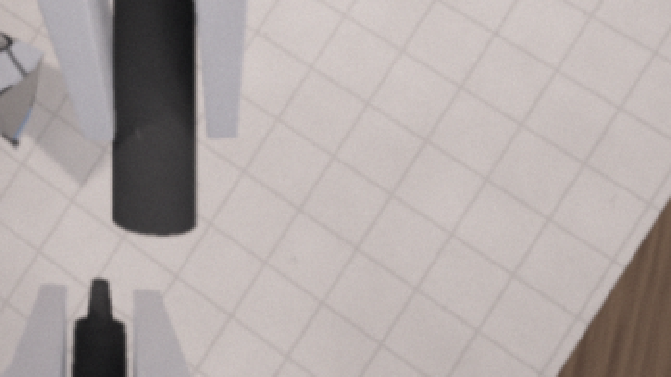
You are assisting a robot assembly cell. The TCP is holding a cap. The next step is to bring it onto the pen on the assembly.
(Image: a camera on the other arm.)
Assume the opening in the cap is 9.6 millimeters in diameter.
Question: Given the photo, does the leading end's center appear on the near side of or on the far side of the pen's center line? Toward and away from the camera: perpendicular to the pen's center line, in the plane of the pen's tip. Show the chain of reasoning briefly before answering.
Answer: Leading end at x=153, y=222, pen at x=100, y=280
Gap along the axis ≈ 12.1 mm
Pushed straight on, it lands at x=153, y=308
Its miss has a component of 23.7 px to the near side
Scale that way ≈ 2.11 px/mm
Offset = 23.7 / 2.11 = 11.2 mm
So: Near side

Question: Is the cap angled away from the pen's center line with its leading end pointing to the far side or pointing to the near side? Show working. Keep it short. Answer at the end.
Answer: If it were straight, the cap would be seen about 77° from end-on
It's seen about 73° from end-on
Its back end leans 77 - 73 = 4° to the near side, so its leading end points to the far side
So: Far side
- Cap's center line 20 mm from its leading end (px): x=154, y=85
